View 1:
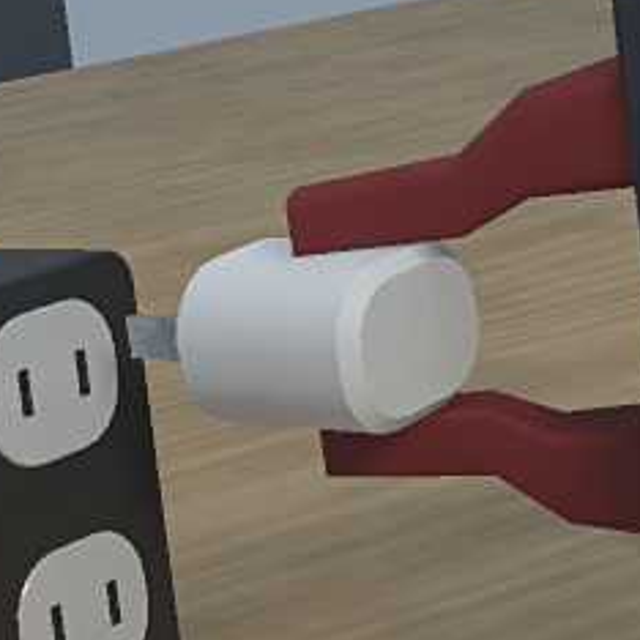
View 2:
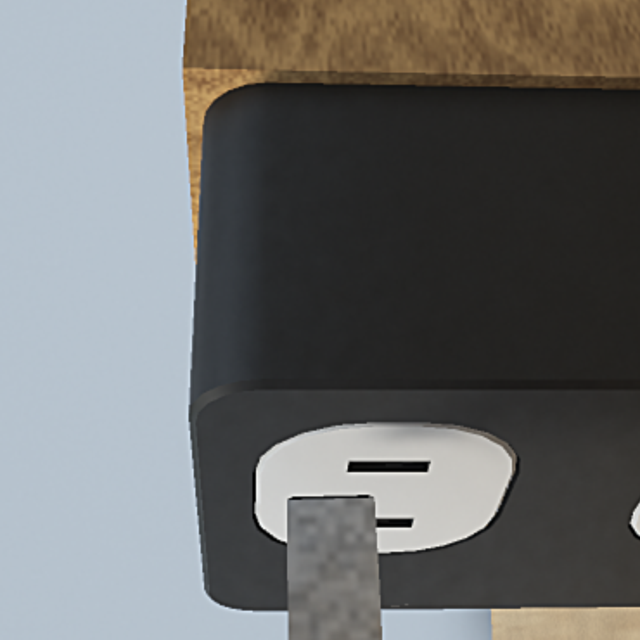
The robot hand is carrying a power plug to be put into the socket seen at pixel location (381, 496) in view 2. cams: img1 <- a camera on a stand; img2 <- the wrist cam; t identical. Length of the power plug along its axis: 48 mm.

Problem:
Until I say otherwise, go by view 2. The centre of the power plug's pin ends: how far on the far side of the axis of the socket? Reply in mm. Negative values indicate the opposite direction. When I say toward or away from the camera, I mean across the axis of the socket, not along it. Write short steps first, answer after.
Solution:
View 2: tip at (329, 530), socket at (381, 496)
View 1: tip at (157, 324), socket at (54, 383)
Let g be the gap along the axis, d the offset away from view 2's camera, and s the offset to the right in view 2
s ≈ -4.5 mm
In view 2 it looks 2.4 mm out along the axis: 0.92 g + 0.39 d + 0.01 s = 2.4
In view 1 it looks 14.9 mm out along the axis: 0.73 g - 0.63 d + 0.25 s = 14.9
Solving: g = 9.0 mm, d = -15.0 mm
Final answer: -15.0
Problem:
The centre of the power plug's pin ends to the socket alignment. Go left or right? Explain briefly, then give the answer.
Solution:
Tip at (329, 530), socket at (381, 496)
Gap along the axis ≈ 9.0 mm
Pushed straight in, it lands at (326, 424)
Its miss has a component of 51.9 px left
Scale that way ≈ 11.55 px/mm
Offset = 51.9 / 11.55 = 4.5 mm
Final answer: Right
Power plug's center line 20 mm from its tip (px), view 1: (262, 329)
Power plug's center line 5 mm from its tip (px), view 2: (331, 595)
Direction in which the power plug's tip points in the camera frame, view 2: [-0.03, -0.81, 0.58]
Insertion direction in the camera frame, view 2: [-0.03, -0.80, 0.59]
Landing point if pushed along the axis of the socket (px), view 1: (112, 322)
